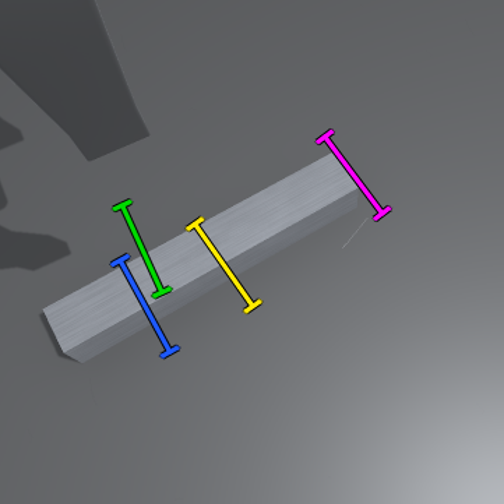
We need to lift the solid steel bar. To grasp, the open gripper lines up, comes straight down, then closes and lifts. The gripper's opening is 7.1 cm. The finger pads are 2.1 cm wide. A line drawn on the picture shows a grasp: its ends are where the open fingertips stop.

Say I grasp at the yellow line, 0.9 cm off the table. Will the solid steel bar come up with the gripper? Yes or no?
Yes
